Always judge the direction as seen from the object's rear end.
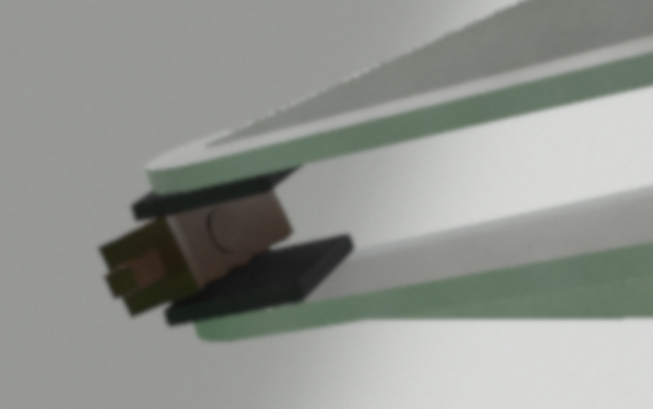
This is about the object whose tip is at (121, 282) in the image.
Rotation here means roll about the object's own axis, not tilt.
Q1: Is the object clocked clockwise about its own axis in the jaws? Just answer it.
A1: Yes
